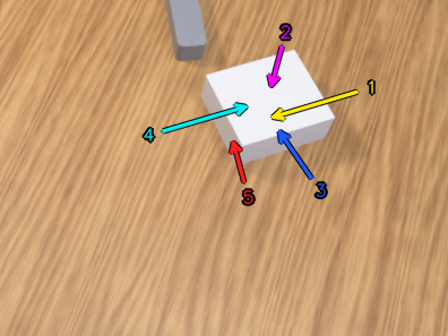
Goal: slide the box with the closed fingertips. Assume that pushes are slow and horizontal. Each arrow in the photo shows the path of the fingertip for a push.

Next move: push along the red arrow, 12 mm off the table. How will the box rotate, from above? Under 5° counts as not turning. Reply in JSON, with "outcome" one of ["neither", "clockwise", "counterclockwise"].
{"outcome": "clockwise"}
